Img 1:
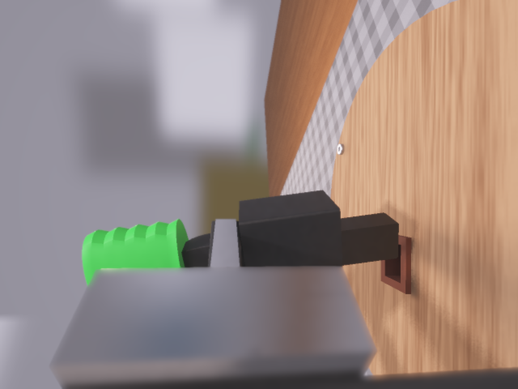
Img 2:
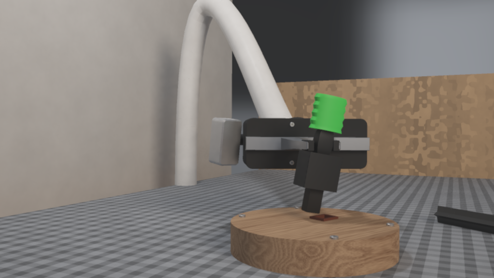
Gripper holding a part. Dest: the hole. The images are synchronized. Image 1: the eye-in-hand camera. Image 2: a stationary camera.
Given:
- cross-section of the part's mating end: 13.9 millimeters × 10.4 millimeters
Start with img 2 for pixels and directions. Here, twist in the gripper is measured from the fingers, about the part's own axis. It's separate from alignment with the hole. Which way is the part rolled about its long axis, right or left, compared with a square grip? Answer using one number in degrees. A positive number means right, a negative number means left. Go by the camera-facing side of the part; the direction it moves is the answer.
17
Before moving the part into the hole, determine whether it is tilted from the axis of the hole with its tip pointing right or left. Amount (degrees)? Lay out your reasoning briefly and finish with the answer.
Tip at (310, 211)
50 mm back along its center line: (320, 158)
If it were straight, that would be at (310, 158)
The difference has a component of 9.3 px right
At about 1.09 px/mm, that's 9.3 / 1.09 = 8.5 mm
Its back end leans asin(8.5 / 50) = 10° that way, so its tip points left
So: 10° left
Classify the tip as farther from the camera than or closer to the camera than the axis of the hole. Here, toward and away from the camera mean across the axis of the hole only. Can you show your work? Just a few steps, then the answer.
Img 2: tip at (310, 211), hole at (323, 216)
Img 1: tip at (391, 234), hole at (392, 260)
Let g be the gap along the axis, d the offset away from img 2's camera, and s the offset to the right in img 2
s ≈ -12.6 mm
In img 2 it looks 3.8 mm out along the axis: 0.98 g + 0.18 d = 3.8
In img 1 it looks -9.6 mm across the axis (down is positive): 0.87 d + 0.48 s = -9.6
Solving: g = 4.6 mm, d = -4.1 mm
So: Closer
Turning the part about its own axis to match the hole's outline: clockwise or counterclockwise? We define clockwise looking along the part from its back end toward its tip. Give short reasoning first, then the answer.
Across its tip, its midline runs from (304, 211) to (316, 212)
Matched to the hole, that would run from (305, 211) to (314, 212)
So it's rolled about 18° clockwise
So: Counterclockwise
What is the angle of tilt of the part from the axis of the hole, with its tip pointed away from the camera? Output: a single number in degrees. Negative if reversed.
-3
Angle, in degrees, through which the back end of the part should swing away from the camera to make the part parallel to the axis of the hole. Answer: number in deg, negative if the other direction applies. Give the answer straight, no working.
-3
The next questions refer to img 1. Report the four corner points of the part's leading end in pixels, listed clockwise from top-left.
(385, 213), (399, 223), (398, 256), (385, 244)
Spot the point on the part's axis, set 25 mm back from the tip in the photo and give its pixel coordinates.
(325, 243)
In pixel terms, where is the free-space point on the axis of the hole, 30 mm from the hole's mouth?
(319, 261)
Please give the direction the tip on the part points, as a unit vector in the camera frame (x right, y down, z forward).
[0.99, -0.13, 0.01]
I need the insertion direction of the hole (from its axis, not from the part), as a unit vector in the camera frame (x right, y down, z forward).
[0.99, 0.02, 0.11]
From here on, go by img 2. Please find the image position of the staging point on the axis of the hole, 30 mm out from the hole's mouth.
(324, 184)
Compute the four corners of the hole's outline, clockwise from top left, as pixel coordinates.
(314, 216), (324, 214), (333, 216), (323, 218)
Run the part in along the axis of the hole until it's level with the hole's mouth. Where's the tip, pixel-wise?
(310, 216)
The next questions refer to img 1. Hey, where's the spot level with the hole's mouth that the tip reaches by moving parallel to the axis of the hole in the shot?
(403, 234)
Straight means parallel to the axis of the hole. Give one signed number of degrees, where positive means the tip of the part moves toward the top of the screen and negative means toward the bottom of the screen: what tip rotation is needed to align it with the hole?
-7
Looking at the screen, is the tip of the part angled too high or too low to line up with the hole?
Too high
